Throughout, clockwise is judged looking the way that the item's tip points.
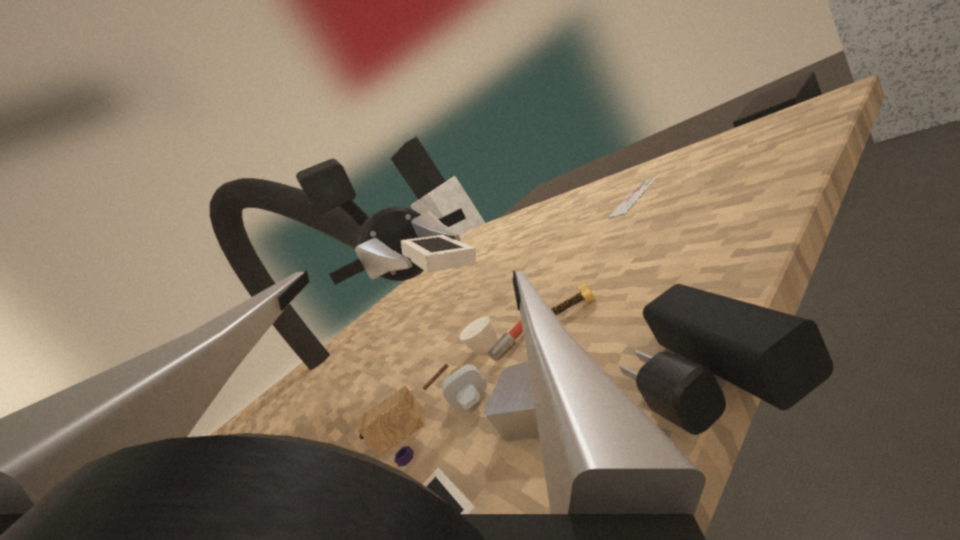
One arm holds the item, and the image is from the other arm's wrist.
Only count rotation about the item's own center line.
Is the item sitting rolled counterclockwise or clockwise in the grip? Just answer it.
Counterclockwise
